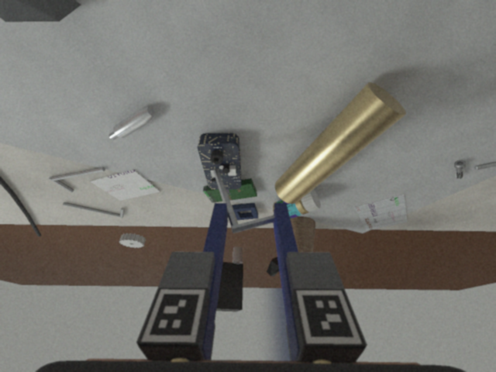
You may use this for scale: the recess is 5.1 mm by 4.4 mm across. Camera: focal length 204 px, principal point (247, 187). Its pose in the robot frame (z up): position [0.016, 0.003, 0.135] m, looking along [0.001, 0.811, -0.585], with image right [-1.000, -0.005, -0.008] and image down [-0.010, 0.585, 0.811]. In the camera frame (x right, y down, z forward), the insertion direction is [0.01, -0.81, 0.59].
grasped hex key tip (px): (216, 170)
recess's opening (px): (216, 159)
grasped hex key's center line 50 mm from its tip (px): (229, 210)
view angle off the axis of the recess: 47°
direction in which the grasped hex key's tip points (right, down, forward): [-0.29, -0.55, 0.78]
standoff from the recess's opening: 8 mm
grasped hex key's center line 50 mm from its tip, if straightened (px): (208, 227)
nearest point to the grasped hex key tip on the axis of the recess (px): (215, 166)
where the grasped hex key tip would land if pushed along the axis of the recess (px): (217, 163)

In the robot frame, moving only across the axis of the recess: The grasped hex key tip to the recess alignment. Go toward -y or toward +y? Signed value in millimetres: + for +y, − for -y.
-5

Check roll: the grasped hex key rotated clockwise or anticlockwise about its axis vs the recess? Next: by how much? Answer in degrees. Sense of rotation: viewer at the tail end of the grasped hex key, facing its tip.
Unclear from this view: probably between 15° clockwise and 47° anticlockwise. I'd look again from closer, or from another side.

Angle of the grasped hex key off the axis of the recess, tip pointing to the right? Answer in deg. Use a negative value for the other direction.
-13

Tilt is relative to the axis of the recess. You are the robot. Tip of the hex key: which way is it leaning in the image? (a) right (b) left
b

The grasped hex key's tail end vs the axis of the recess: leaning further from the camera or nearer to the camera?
nearer

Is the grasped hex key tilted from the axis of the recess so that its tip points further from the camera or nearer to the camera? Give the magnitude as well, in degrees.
further, 22°

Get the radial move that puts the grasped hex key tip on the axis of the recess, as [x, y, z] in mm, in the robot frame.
[-0.2, -4.7, 0.0]

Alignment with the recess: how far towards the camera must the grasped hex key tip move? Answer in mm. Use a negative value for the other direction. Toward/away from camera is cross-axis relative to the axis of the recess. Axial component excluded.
5

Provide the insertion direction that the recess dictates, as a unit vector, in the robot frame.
[0.00, 0.00, -1.00]

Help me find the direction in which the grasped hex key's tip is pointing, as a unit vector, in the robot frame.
[0.29, 0.31, -0.90]
